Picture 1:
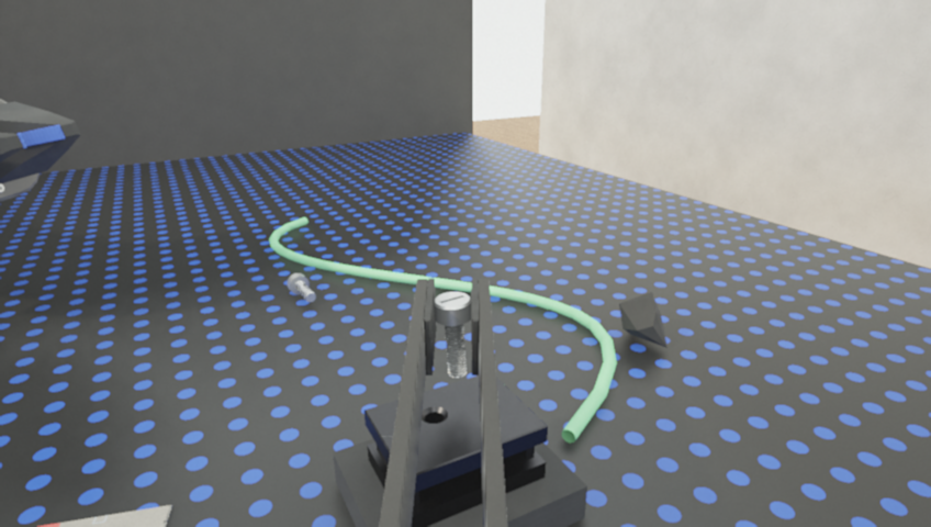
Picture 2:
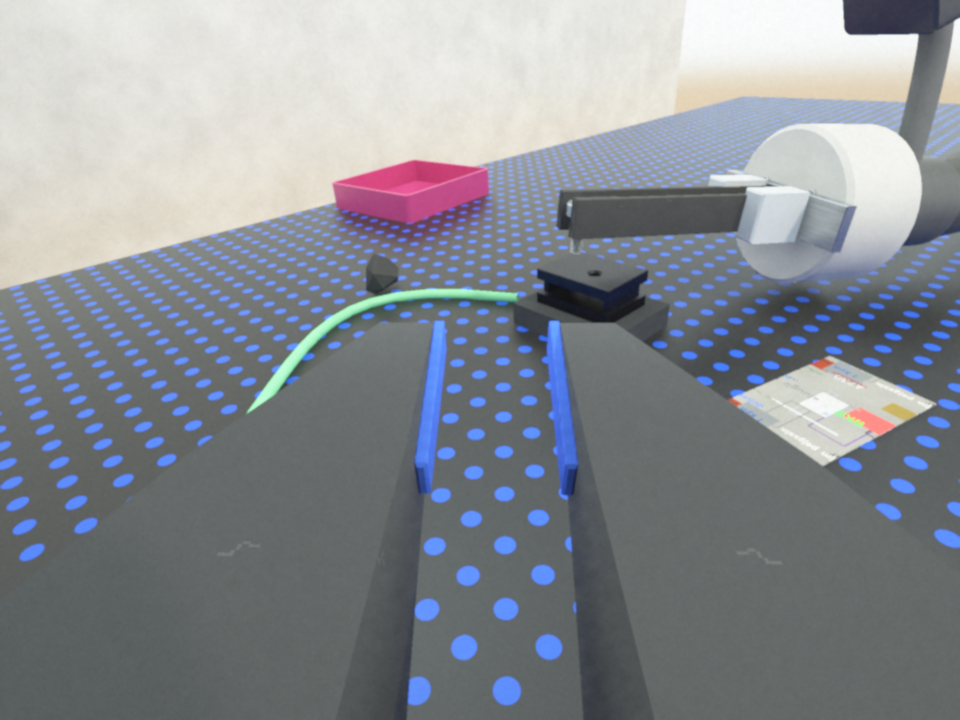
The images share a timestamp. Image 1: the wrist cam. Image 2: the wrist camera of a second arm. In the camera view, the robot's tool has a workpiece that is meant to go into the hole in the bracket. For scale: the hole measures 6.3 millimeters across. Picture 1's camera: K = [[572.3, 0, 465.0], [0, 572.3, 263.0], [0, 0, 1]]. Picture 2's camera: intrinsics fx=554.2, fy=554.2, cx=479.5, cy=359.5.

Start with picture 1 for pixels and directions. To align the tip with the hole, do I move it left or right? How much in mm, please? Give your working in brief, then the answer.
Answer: Tip at (457, 373), hole at (434, 415)
Gap along the axis ≈ 10.2 mm
Pushed straight in, it lands at (458, 400)
Its miss has a component of 24.1 px right
Scale that way ≈ 3.18 px/mm
Offset = 24.1 / 3.18 = 7.6 mm
Answer: left, 7.6 mm
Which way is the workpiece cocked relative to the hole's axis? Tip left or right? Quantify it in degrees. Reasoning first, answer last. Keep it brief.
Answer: Tip at (457, 373)
20 mm back along its center line: (453, 316)
If it were straight, that would be at (456, 316)
The difference has a component of 3.3 px left
At about 3.33 px/mm, that's 3.3 / 3.33 = 1.0 mm
Its upper end leans asin(1.0 / 20) = 3° that way, so its tip points right
Answer: right, 3 degrees
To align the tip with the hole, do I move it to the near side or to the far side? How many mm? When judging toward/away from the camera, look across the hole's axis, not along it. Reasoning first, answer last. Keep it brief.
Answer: Picture 1: tip at (457, 373), hole at (434, 415)
Picture 2: tip at (576, 251), hole at (594, 273)
Let g be the gap along the axis, d the offset away from picture 1's camera, and s the offset to the right in picture 1
s ≈ 7.6 mm
In picture 1 it looks 12.3 mm out along the axis: 0.8 g + 0.6 d - 0.02 s = 12.3
In picture 2 it looks -10.0 mm across the axis (right is positive): -0.88 d - 0.48 s = -10.0
Solving: g = 10.2 mm, d = 7.2 mm
Answer: near side, 7.2 mm
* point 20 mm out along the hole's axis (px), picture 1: (432, 359)
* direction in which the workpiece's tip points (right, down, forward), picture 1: [0.06, 0.92, 0.38]
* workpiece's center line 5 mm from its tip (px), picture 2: (576, 242)
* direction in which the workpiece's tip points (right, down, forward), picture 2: [0.04, 0.83, 0.55]
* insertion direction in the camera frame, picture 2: [0.06, 0.86, 0.51]
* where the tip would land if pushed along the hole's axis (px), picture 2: (575, 270)
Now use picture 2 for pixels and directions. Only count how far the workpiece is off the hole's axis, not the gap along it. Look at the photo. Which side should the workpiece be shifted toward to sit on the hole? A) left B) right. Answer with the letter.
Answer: B
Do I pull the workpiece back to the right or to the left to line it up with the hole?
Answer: right
